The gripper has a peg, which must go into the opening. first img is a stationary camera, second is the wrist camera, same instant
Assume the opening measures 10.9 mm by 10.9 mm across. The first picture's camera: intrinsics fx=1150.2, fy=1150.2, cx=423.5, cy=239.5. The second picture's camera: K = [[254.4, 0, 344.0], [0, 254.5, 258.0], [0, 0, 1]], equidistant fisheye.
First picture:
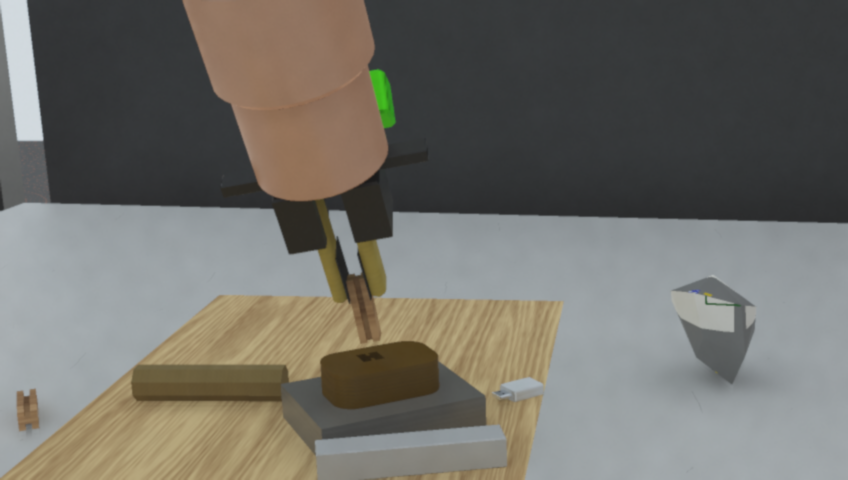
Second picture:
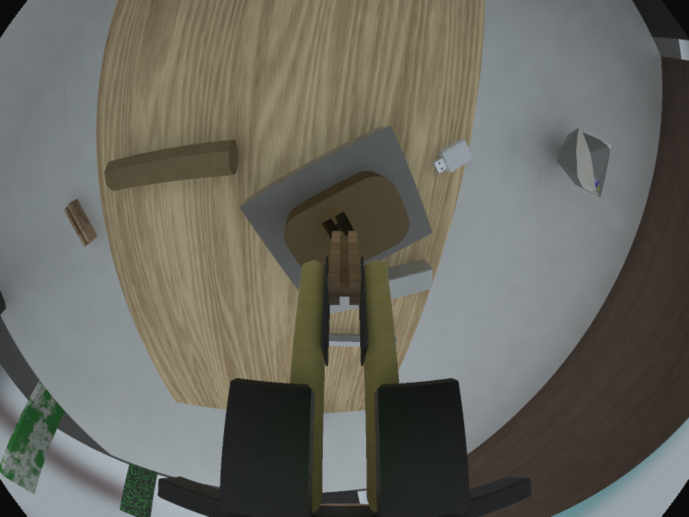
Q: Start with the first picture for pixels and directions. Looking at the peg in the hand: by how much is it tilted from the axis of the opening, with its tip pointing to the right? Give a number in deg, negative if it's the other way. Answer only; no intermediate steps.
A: 9.0

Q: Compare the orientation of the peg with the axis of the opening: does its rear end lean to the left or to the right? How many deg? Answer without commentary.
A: Left, 9.0°

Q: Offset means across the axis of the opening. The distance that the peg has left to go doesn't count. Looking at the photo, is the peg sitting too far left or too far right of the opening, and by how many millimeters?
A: Too far right, 0.8 mm

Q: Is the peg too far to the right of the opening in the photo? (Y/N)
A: Y

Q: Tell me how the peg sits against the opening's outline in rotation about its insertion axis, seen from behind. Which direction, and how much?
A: Clockwise, 26.2 degrees

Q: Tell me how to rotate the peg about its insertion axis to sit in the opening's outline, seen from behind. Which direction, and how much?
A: Counterclockwise, 26.2 degrees

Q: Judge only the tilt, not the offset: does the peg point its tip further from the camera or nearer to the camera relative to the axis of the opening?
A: Further

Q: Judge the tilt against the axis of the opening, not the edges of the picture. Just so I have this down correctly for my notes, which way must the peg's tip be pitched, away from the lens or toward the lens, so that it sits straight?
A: Toward

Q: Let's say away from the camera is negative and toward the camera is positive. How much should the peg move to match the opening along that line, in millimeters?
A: -2.4 mm
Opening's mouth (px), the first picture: (370, 356)
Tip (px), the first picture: (370, 338)
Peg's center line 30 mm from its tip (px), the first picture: (358, 280)
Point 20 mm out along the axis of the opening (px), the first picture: (368, 317)
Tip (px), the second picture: (344, 241)
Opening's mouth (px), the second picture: (338, 227)
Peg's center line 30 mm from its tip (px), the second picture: (344, 288)
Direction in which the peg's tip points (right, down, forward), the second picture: [0.00, -0.53, 0.85]
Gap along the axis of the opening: 10.1 mm
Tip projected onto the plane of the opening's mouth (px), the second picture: (341, 232)
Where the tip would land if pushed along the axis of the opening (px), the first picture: (372, 358)
